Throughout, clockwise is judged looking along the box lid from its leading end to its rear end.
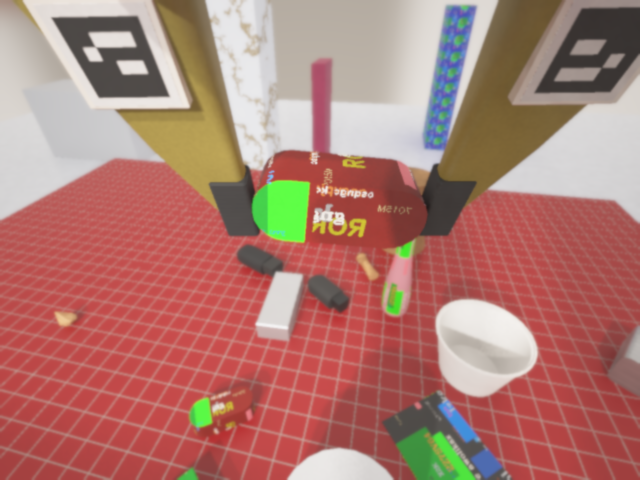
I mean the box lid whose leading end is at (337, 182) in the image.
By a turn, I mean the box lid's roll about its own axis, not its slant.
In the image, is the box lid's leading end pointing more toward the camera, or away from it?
Away
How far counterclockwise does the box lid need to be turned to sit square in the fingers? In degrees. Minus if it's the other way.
-6
